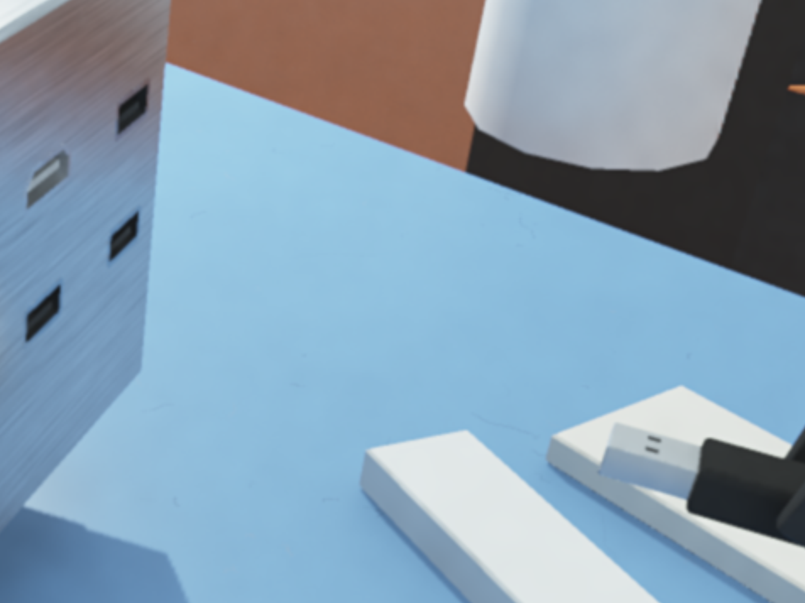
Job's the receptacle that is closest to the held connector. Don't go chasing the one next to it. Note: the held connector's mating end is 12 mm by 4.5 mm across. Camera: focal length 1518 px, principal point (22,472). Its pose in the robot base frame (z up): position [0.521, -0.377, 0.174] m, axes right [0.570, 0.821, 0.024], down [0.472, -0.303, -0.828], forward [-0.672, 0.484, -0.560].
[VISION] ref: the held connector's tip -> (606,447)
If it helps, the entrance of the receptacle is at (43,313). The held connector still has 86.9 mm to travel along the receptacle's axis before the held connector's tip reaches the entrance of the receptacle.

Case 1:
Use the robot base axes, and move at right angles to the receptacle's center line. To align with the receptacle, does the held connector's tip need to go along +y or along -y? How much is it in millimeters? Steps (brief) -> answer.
Move down in the image ≈ 1.3 mm, along [0.24, -0.44, -0.86]
Move farther from the camera ≈ -0.5 mm, along [-0.42, 0.76, -0.50]
y: 1.3 × -0.44 + -0.5 × 0.76 = -1.0 mm
Answer: 1.0 mm -y
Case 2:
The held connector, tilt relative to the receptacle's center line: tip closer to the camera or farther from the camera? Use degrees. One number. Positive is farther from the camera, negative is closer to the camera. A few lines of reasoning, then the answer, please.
If it were straight, the held connector would be seen about 89° from end-on
It's seen about 90° from end-on
Its back end leans 90 - 89 = 1° farther from the camera, so its tip points closer to the camera
Answer: -1
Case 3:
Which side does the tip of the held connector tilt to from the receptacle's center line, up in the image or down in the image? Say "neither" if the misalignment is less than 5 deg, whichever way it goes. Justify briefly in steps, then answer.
Tip at (606,447)
20 mm back along its center line: (756,491)
If it were straight, that would be at (758,485)
The difference has a component of 5.6 px down in the image
At about 7.43 px/mm, that's 5.6 / 7.43 = 0.8 mm
Its back end leans asin(0.8 / 20) = 2° that way, so its tip points up in the image
Answer: neither
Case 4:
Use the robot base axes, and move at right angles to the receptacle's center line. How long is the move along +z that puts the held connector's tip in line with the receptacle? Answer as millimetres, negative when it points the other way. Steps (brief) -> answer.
Move down in the image ≈ 1.3 mm, along [0.24, -0.44, -0.86]
Move farther from the camera ≈ -0.5 mm, along [-0.42, 0.76, -0.50]
z: 1.3 × -0.86 + -0.5 × -0.5 = -0.9 mm
Answer: -0.9
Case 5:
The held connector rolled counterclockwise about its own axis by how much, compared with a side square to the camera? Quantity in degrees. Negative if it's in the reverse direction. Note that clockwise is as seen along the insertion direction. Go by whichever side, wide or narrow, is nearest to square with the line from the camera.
17
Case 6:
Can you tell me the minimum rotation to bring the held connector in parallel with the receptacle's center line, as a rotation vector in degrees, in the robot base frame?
[1, -2, 0]
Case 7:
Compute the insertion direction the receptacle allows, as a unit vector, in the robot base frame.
[-0.88, -0.48, 0.00]
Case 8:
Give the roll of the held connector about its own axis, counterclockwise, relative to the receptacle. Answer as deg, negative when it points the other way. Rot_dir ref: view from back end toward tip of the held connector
-13
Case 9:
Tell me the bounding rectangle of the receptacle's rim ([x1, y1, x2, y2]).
[25, 282, 60, 344]
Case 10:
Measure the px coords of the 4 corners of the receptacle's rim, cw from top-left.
(26,315), (60,282), (59,311), (25,344)
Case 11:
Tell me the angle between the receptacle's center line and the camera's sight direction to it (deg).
68
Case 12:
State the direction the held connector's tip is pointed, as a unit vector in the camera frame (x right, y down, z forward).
[-0.89, -0.30, 0.33]
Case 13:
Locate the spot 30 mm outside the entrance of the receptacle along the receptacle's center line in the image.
(219,358)
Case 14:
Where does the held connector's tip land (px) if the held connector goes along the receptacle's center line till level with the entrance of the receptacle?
(46,305)
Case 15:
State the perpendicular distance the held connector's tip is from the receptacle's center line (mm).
1.4
